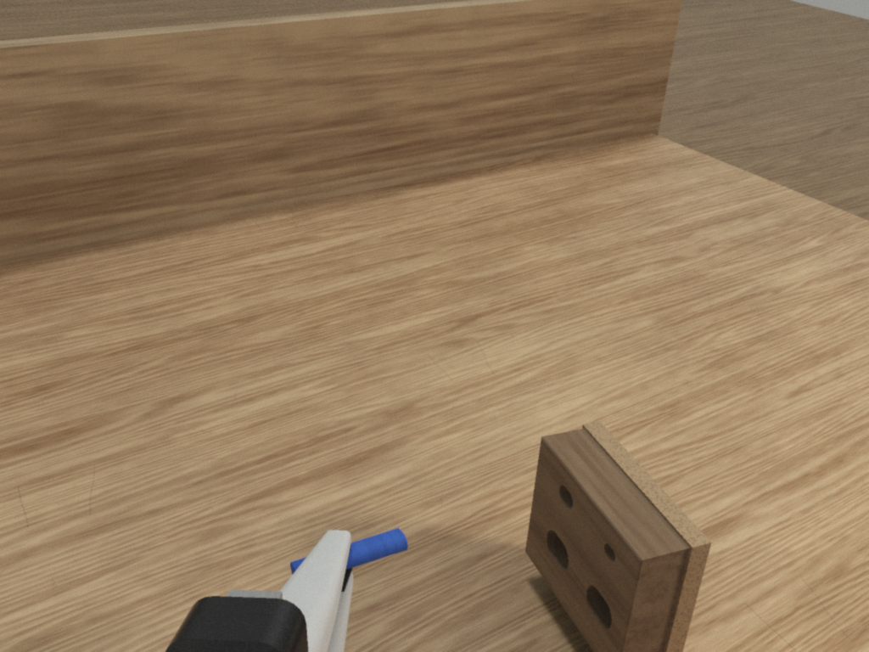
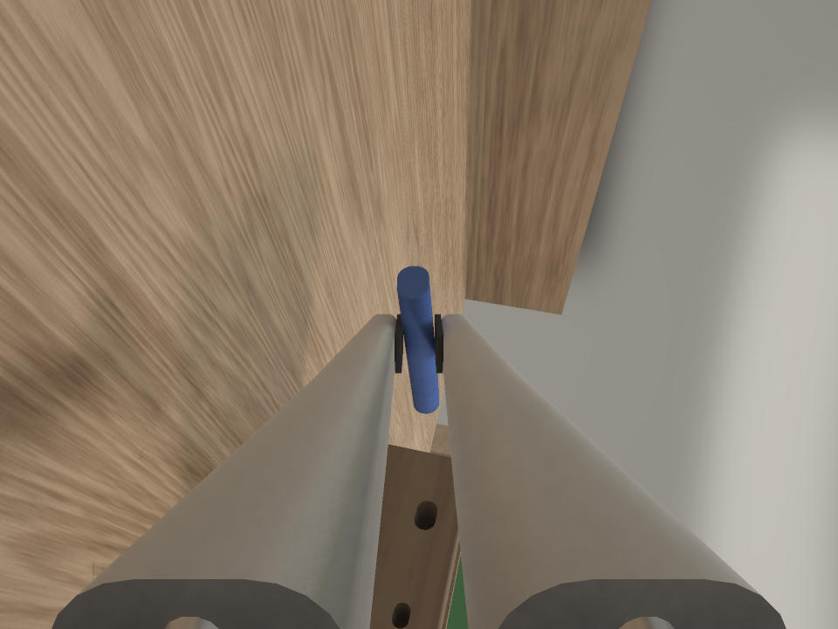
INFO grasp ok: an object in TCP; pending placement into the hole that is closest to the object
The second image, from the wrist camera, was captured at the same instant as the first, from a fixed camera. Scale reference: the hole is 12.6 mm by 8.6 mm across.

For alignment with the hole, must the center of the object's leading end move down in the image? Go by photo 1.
No

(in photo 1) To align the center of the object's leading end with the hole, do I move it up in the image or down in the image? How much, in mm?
2.0 mm up

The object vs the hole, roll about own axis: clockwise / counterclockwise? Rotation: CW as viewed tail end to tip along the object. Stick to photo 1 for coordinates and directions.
Counterclockwise

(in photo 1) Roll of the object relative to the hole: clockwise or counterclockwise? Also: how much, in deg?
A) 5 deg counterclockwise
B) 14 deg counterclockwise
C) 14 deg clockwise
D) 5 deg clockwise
B

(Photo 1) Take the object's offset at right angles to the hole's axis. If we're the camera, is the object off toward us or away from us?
toward us

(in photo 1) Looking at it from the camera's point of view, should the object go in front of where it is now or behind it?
behind

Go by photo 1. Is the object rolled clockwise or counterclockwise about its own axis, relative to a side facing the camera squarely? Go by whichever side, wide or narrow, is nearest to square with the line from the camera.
Clockwise
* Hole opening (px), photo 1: (566, 497)
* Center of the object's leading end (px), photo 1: (402, 538)
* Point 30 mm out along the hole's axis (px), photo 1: (507, 510)
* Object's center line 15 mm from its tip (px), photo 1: (370, 549)
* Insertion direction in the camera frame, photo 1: [0.92, -0.14, 0.36]
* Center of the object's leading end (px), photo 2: (426, 397)
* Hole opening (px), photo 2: (425, 515)
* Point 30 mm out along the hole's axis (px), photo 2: (426, 476)
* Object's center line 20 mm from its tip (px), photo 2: (421, 356)
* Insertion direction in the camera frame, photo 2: [0.00, 0.71, 0.71]
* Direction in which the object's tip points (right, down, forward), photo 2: [0.07, 0.68, 0.73]
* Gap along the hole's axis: 81.6 mm
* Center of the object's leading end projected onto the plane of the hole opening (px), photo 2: (424, 522)
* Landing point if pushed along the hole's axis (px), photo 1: (569, 500)

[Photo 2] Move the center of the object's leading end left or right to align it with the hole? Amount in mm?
0.5 mm right
